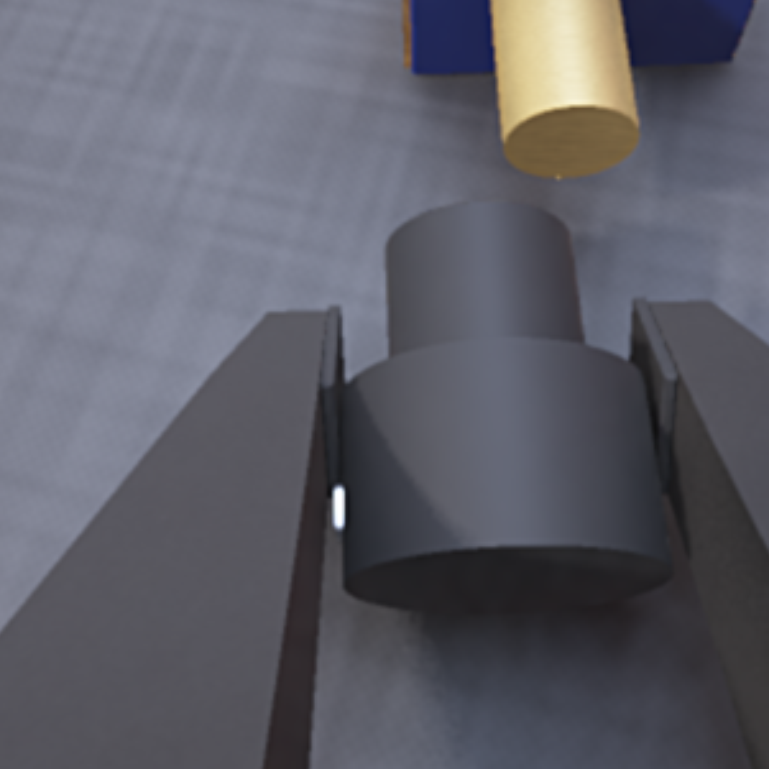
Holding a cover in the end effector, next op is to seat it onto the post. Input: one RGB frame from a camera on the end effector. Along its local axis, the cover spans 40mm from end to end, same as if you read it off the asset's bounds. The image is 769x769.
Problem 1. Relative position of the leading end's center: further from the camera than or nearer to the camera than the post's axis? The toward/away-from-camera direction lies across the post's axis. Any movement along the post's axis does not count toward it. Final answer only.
Further
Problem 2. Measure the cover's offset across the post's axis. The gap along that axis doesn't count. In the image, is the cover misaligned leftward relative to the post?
Yes
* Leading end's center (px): [477, 245]
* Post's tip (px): [570, 143]
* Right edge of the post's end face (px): [639, 136]
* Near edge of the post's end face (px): [570, 105]
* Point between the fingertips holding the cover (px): [485, 355]
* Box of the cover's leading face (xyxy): [385, 199, 571, 286]
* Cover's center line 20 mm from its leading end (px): [490, 399]
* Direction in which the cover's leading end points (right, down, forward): [-0.01, -0.87, 0.50]
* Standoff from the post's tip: 8.1 mm
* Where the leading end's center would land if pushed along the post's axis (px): [473, 189]
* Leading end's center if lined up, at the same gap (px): [577, 202]
